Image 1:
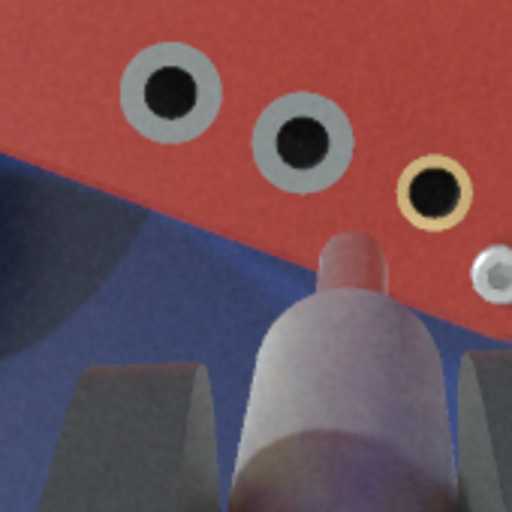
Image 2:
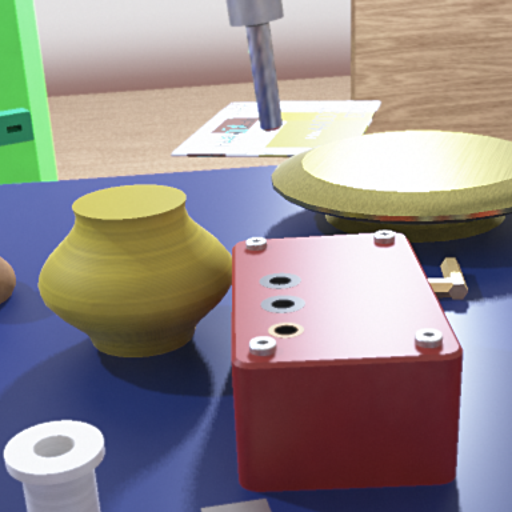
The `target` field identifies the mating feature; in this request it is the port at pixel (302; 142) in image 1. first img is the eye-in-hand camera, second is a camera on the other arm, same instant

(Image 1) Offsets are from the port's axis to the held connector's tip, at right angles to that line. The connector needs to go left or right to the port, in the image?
Left

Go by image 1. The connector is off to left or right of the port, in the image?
Right

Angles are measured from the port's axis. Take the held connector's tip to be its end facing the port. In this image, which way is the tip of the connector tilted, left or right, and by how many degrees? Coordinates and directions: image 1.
Right, 2 degrees

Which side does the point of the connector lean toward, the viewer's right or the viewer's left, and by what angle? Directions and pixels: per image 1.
The viewer's right, 2°

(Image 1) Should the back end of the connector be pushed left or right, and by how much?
Right, 2°

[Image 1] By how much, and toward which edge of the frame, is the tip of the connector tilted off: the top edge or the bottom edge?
5° toward the top edge

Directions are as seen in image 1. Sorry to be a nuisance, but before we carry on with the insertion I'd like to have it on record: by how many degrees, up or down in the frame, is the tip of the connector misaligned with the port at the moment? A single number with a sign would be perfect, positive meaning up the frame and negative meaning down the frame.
+5°

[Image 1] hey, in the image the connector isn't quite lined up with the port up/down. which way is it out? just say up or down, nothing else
down
